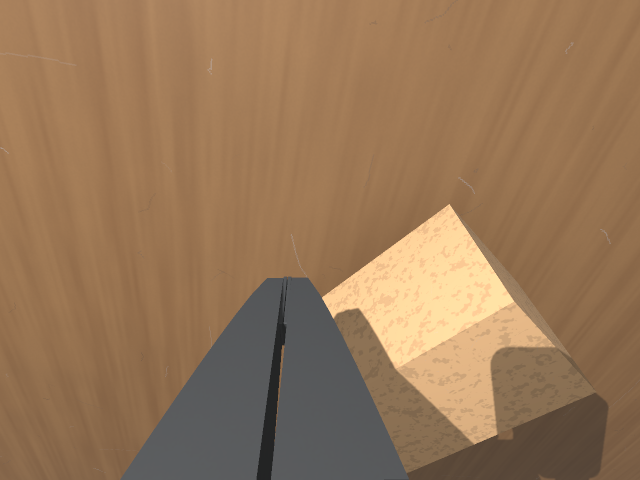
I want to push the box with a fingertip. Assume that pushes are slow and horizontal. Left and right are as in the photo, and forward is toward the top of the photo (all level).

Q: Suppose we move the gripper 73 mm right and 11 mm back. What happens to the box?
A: It slides, and turns clockwise by about 30° (seen from above).

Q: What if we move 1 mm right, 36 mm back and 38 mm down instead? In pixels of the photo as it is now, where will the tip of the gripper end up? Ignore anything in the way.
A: (300, 293)

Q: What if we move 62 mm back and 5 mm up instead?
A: (295, 416)
